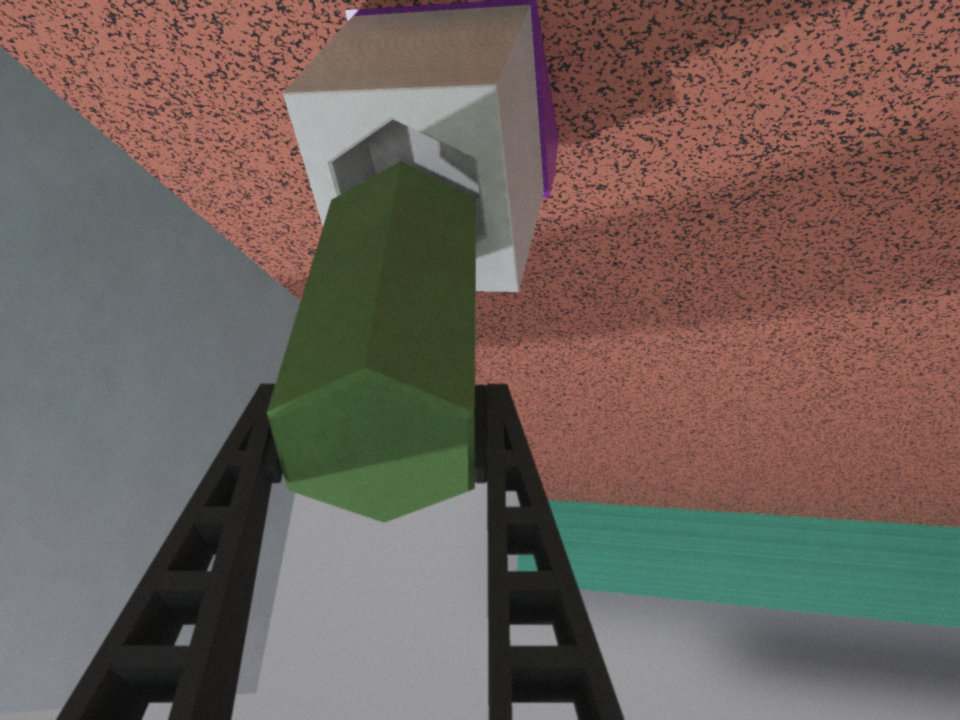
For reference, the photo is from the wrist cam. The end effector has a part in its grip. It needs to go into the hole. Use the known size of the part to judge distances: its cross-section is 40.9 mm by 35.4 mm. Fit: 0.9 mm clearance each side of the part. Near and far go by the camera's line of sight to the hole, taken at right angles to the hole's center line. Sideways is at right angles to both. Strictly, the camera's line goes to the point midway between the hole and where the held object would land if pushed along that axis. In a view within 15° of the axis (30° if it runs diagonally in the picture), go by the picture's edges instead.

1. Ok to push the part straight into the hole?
Not yet. Tilt the part's rear end 9° to the left and 7° further from the camera, pivoting on its tip. Turn it 7° anticlockwise, as seen from its rear end. Move the part 3 mm to the left and 4 mm nearer to the camera. Then slide it straight in.

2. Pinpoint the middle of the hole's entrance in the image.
[408, 200]

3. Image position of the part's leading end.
[406, 233]

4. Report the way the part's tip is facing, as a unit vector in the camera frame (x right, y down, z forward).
[0.00, -0.66, 0.76]

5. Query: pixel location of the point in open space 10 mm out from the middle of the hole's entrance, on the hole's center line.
[398, 221]

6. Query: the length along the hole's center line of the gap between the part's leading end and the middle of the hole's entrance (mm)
7

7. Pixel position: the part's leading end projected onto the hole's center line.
[401, 215]

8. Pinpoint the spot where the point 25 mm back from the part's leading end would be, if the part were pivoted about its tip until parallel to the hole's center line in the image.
[378, 292]

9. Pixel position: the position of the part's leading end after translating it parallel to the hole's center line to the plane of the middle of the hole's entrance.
[413, 217]
